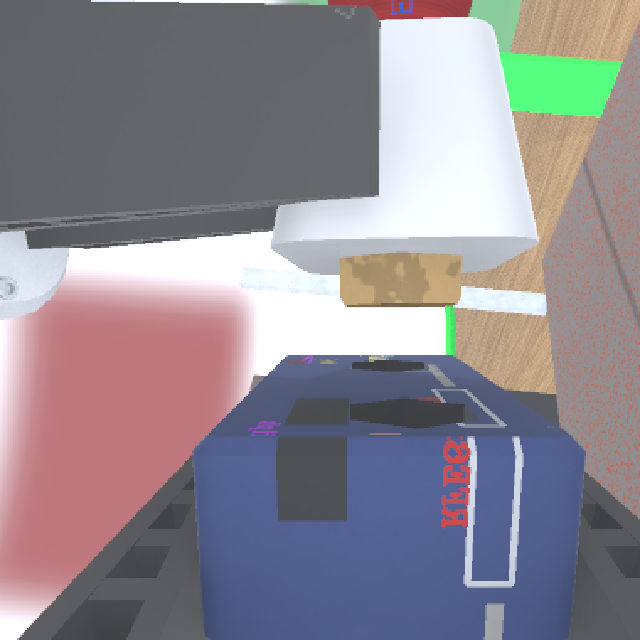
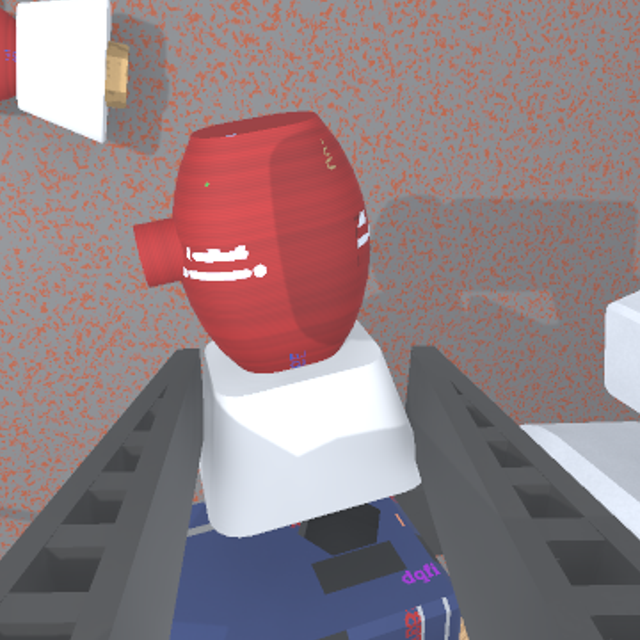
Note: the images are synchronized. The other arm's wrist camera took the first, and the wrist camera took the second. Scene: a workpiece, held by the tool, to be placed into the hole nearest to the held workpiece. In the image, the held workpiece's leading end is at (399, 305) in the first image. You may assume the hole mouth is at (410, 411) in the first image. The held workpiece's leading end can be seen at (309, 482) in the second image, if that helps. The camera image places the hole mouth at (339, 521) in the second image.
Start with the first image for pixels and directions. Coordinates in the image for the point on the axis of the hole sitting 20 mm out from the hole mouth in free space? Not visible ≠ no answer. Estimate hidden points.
(414, 263)
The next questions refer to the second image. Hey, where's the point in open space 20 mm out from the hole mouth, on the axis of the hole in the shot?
(336, 448)
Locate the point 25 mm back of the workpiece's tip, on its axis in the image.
(293, 378)
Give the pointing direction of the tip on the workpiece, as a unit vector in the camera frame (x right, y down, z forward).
[0.14, 0.86, 0.50]
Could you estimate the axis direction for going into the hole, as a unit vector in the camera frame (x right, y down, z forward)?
[0.08, 0.88, 0.48]
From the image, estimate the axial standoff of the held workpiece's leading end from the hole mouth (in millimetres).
14.4
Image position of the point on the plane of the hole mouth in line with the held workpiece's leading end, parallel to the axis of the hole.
(313, 533)
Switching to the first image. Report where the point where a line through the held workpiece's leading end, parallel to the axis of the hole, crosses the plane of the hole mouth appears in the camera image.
(398, 402)
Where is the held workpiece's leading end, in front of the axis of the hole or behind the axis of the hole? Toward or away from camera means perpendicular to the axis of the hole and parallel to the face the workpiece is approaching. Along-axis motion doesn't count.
Behind
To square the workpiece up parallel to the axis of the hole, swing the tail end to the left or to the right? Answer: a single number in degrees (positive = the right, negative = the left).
1
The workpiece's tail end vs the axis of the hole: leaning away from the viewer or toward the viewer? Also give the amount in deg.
4 deg away
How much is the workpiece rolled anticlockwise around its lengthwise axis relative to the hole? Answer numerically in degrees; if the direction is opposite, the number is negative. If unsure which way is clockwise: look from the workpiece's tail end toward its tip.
-4
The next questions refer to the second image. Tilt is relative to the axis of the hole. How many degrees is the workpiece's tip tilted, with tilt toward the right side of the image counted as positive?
3°
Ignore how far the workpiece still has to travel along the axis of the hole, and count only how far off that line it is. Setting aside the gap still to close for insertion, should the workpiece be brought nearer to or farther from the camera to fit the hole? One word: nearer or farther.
farther
